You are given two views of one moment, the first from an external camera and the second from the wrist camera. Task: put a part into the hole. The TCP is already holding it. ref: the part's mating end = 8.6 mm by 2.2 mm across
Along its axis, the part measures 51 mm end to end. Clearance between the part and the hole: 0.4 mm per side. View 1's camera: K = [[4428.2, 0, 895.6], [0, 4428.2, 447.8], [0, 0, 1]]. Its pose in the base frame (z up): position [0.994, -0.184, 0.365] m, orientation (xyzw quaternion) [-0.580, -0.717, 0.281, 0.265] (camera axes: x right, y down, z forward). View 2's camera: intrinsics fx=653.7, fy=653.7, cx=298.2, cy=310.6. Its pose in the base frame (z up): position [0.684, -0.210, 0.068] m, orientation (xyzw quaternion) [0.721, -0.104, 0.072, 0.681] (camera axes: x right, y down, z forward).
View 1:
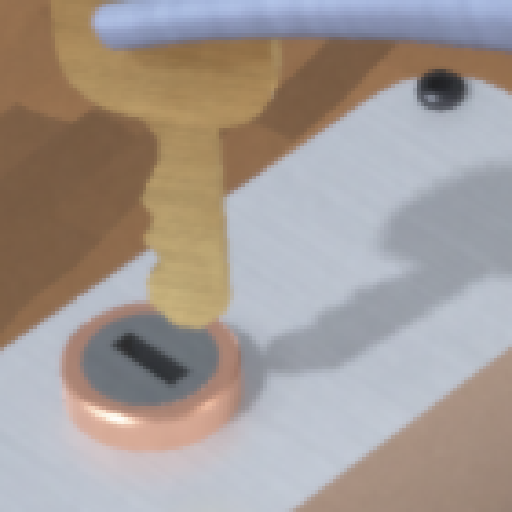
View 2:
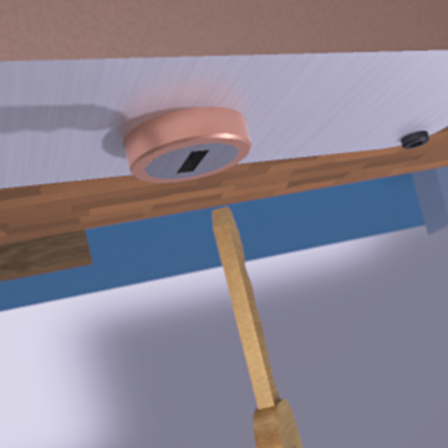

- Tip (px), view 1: [190, 320]
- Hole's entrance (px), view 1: [150, 359]
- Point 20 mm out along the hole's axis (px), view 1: [138, 218]
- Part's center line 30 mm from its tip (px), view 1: [172, 101]
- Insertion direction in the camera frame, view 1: [-0.05, 0.71, 0.70]
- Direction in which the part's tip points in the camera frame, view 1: [-0.05, 0.71, 0.70]
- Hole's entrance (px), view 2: [192, 161]
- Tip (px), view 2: [221, 210]
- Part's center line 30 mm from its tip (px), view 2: [272, 413]
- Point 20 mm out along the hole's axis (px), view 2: [223, 286]
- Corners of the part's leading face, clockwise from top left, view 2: [212, 210], [227, 206], [230, 209], [216, 213]
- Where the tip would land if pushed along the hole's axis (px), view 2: [205, 144]
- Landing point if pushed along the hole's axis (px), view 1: [196, 389]
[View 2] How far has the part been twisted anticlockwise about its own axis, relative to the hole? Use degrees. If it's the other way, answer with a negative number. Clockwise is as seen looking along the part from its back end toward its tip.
30.3
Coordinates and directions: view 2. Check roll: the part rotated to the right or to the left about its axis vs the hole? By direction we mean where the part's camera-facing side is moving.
Left
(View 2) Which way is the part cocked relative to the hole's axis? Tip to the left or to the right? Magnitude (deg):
Left, 0.2°
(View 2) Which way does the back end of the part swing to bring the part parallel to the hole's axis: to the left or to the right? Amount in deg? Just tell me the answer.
Left, 0.2°
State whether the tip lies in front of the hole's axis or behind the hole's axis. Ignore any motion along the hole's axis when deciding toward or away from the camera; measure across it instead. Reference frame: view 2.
In front
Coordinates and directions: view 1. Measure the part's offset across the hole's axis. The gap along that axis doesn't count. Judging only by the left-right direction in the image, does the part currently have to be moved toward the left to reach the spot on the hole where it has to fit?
Yes
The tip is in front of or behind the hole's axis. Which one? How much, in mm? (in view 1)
In front, 5.2 mm
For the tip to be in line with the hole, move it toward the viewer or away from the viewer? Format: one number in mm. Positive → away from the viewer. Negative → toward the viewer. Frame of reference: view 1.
5.2
